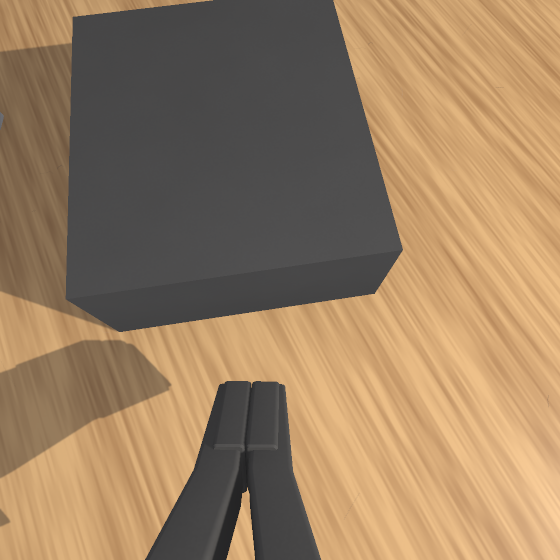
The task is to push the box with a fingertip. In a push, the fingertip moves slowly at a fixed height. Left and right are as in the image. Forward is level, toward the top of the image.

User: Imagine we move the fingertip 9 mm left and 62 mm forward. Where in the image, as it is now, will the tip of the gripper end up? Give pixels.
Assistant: (231, 226)

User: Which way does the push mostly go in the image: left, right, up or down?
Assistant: up

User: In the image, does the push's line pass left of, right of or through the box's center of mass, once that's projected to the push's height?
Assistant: Through it

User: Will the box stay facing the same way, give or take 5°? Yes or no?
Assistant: Yes

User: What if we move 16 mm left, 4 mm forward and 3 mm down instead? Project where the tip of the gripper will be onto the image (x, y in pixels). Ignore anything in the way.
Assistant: (203, 390)

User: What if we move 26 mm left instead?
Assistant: (170, 403)
